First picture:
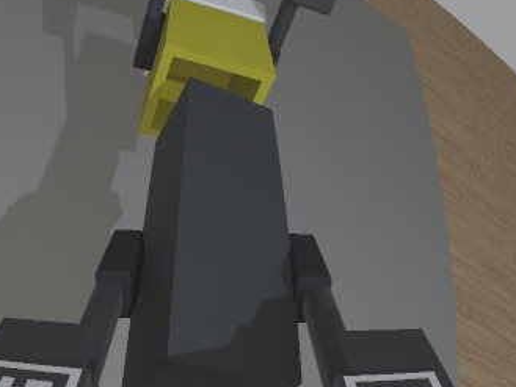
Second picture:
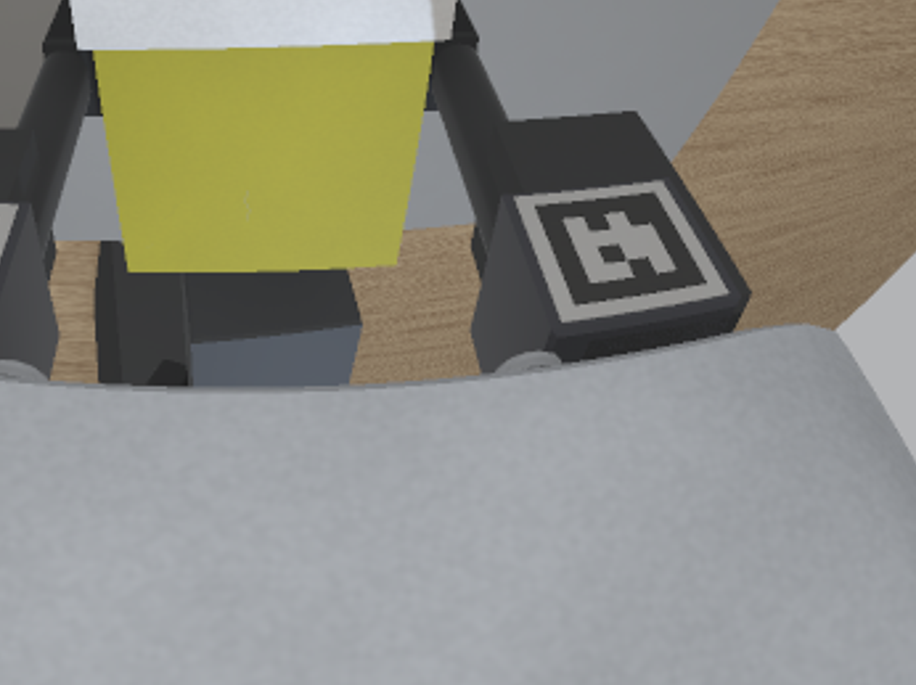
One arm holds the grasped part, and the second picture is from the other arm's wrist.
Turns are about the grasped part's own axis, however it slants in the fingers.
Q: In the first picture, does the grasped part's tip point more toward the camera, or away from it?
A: Away

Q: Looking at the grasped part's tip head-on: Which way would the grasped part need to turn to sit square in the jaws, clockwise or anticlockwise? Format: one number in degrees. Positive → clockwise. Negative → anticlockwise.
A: 25

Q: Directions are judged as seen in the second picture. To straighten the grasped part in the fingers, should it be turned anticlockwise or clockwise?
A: Clockwise

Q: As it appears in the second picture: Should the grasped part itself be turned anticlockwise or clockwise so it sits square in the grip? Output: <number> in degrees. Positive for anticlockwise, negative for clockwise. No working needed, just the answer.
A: -25

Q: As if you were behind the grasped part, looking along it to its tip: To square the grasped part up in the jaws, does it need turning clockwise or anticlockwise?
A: Anticlockwise

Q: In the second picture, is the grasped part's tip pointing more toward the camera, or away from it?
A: Toward
